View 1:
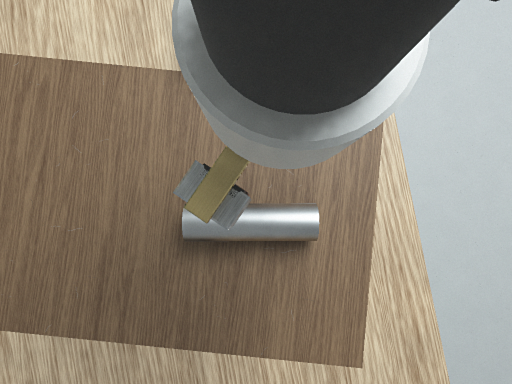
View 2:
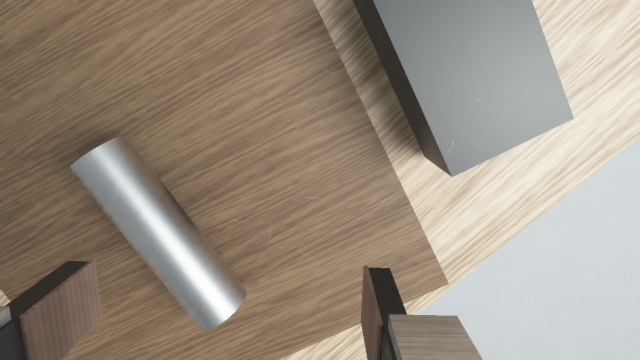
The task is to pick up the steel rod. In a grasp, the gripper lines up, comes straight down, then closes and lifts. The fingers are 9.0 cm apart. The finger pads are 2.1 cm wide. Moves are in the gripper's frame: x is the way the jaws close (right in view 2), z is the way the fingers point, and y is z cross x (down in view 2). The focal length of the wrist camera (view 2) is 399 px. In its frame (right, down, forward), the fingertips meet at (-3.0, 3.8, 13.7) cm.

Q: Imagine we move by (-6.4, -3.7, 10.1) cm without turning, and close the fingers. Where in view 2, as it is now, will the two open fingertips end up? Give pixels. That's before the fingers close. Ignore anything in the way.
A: (75, 136) and (234, 139)

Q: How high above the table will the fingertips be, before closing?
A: 1.9 cm

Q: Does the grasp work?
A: No

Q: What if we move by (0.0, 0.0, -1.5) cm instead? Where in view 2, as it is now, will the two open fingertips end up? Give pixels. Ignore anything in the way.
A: (73, 312) and (367, 319)

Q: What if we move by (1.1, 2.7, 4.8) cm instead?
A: (183, 288) and (372, 292)

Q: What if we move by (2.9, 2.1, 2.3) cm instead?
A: (204, 307) and (422, 312)

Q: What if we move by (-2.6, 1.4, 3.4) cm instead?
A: (84, 276) and (292, 281)

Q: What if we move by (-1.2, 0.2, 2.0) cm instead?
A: (97, 265) and (326, 270)

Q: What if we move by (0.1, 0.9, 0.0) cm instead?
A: (105, 311) and (363, 316)

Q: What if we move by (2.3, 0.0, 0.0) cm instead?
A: (167, 289) and (429, 294)

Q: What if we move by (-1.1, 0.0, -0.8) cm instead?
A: (51, 299) and (329, 304)
